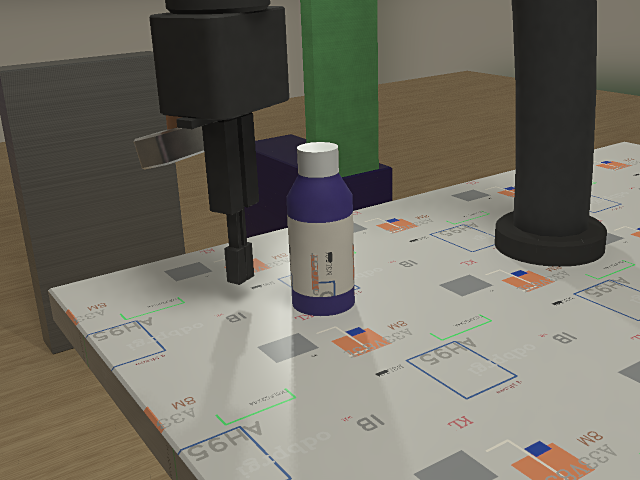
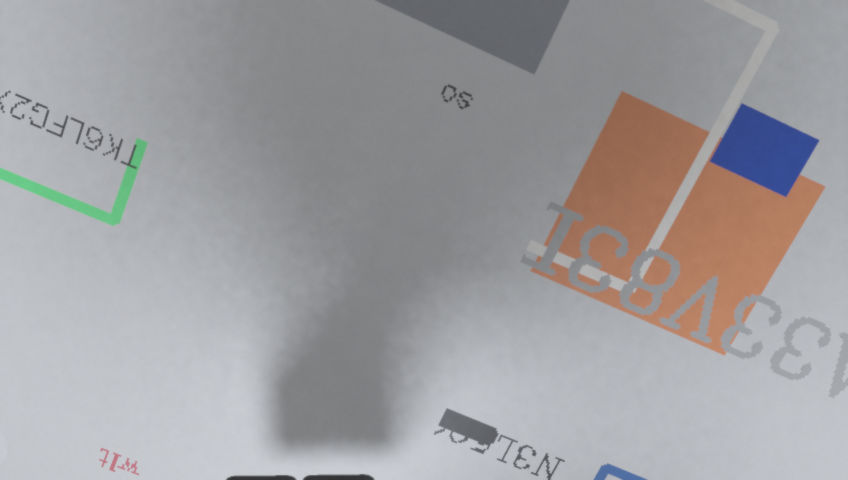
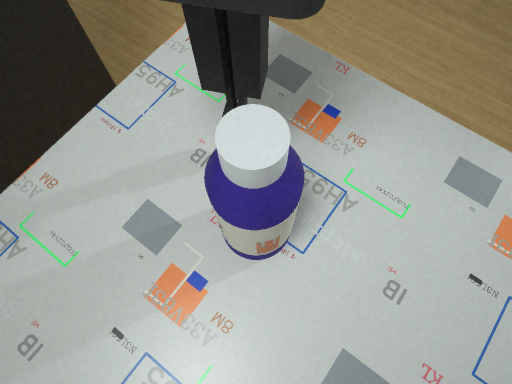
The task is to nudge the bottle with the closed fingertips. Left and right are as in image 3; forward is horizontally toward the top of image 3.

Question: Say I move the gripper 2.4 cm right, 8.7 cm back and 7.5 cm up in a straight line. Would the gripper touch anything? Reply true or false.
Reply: true
